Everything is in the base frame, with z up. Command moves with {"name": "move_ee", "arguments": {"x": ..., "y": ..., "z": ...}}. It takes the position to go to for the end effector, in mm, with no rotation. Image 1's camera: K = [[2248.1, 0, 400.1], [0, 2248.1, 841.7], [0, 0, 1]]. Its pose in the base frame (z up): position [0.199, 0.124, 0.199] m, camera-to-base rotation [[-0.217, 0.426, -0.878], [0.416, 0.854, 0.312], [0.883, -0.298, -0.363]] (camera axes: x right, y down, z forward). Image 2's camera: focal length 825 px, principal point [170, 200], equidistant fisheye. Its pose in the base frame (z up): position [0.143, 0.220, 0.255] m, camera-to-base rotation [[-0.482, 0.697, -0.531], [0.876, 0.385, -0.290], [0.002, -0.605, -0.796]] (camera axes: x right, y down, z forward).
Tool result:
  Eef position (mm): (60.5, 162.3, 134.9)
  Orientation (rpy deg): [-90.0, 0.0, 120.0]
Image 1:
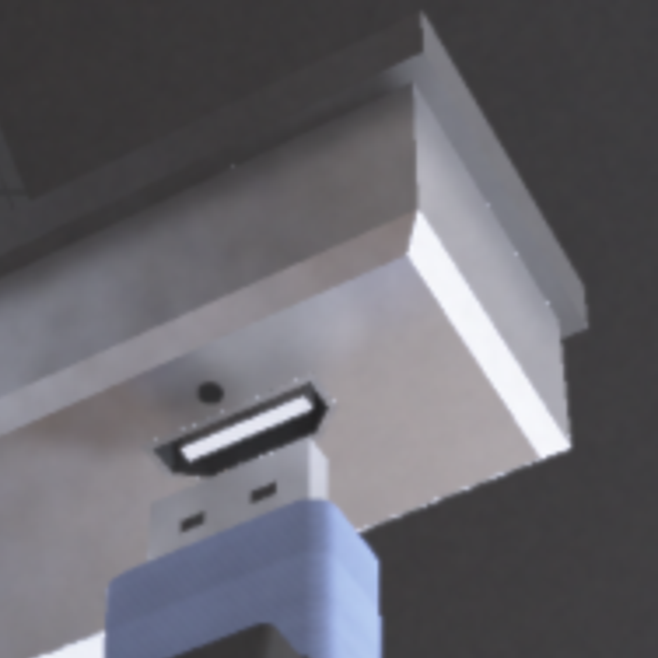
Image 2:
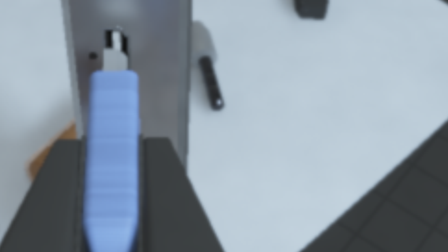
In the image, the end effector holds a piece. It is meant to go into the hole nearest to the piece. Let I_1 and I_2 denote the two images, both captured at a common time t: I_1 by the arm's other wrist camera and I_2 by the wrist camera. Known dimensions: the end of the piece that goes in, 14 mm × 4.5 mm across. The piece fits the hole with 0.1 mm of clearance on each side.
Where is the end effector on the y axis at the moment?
162.3
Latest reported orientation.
[-90.0, 0.0, 120.0]
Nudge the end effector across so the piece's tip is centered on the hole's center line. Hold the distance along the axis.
{"name": "move_ee", "arguments": {"x": 60.5, "y": 162.3, "z": 134.9}}
